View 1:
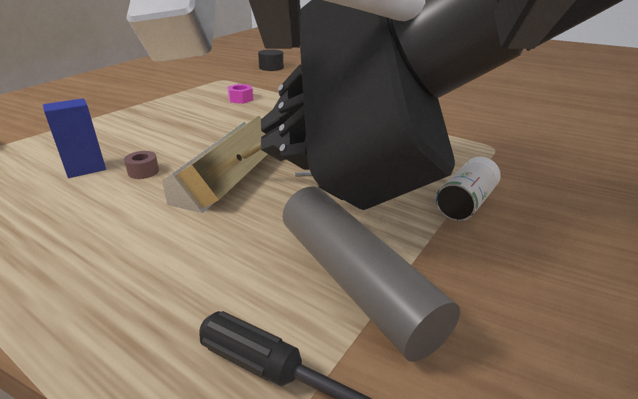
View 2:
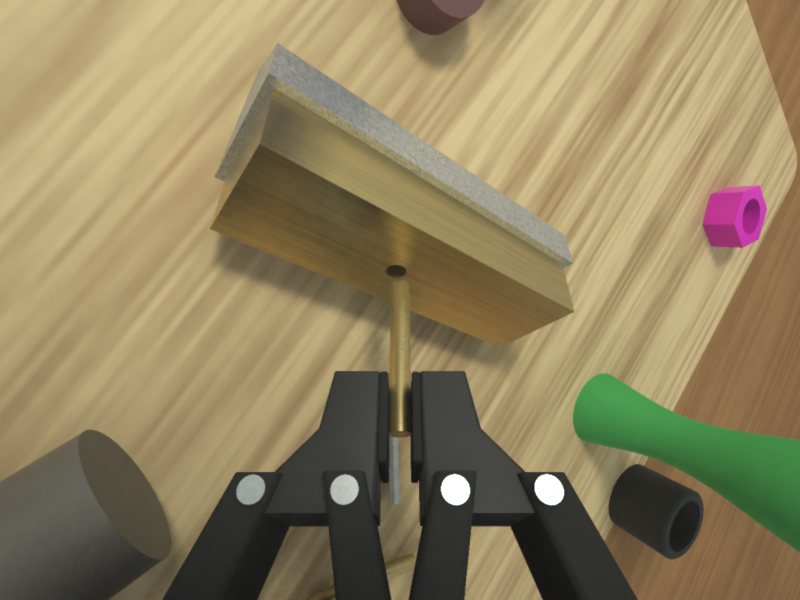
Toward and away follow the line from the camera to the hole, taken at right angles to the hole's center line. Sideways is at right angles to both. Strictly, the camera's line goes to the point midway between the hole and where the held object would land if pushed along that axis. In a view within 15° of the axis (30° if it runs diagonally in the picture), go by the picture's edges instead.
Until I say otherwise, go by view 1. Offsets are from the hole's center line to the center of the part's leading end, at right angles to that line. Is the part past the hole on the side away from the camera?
Yes
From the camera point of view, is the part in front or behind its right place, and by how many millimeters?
Behind, 2 mm
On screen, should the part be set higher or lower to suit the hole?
higher
